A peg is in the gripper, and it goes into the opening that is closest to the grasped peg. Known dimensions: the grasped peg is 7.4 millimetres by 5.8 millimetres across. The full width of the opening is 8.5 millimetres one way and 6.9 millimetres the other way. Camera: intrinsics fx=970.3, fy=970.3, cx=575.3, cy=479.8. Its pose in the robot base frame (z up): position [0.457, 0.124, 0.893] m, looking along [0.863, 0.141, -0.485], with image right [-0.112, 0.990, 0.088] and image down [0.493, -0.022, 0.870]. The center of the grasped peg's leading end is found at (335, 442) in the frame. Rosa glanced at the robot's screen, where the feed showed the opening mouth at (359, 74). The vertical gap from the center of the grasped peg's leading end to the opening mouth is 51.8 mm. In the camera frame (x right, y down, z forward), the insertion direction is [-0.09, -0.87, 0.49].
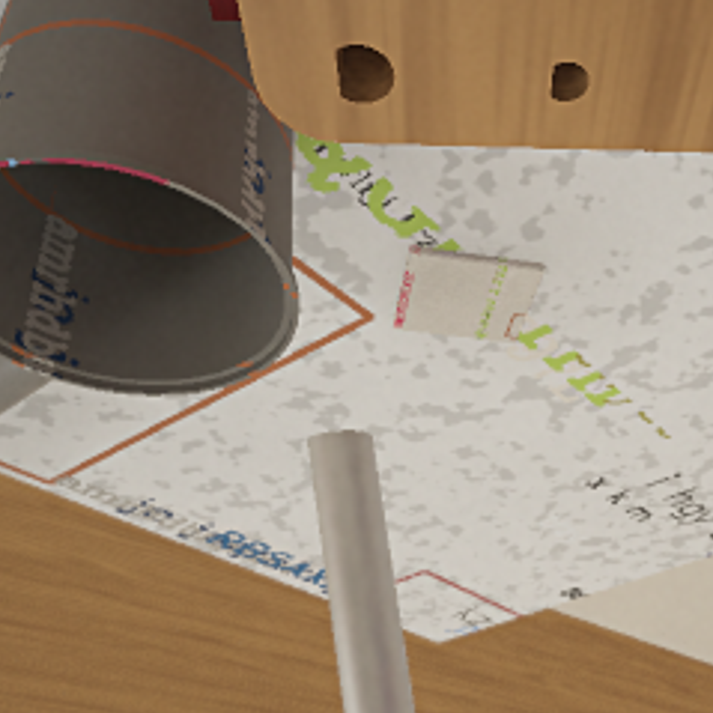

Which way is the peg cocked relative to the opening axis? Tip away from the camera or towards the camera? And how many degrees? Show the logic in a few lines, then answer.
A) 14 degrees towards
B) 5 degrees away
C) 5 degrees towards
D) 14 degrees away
If it were straight, the peg would be seen about 58° from end-on
It's seen about 72° from end-on
Its back end leans 72 - 58 = 14° away from the camera, so its tip points towards the camera
Answer: A
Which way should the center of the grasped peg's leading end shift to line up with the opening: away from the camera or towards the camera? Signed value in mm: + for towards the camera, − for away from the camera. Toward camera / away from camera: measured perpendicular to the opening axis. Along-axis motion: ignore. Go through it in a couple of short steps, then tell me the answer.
Tip at (335, 442), opening at (359, 74)
Gap along the axis ≈ 51.8 mm
Pushed straight in, it lands at (348, 89)
Its miss has a component of 16.5 px away from the camera
Scale that way ≈ 6.76 px/mm
Offset = 16.5 / 6.76 = 2.4 mm
Answer: 2.4
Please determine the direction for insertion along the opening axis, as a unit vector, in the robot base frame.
[0.00, 0.00, -1.00]
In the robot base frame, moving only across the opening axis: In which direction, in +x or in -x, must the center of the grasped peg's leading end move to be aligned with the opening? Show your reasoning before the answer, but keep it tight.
Move right ≈ 1.3 mm, along [0.11, 0.99, 0.00]
Move away from the camera ≈ -2.4 mm, along [0.99, -0.11, 0.00]
x: 1.3 × 0.11 + -2.4 × 0.99 = -2.2 mm
Answer: -x
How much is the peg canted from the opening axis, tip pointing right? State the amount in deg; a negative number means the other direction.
-9
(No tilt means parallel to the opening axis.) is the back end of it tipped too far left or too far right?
right
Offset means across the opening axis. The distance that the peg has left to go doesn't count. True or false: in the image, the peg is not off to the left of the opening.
False
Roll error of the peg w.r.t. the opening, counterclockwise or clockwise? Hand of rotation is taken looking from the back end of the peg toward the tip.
counterclockwise
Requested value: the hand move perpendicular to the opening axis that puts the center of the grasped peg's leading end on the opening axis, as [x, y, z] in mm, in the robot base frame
[-2.3, 1.6, 0.0]
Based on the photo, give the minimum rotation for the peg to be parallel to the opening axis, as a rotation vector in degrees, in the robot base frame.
[8, -14, 0]
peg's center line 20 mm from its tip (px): (364, 643)
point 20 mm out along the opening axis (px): (356, 192)
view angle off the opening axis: 38 degrees
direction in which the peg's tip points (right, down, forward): [-0.19, -0.95, 0.23]
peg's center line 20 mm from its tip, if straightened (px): (327, 634)
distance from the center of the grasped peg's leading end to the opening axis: 2.8 mm
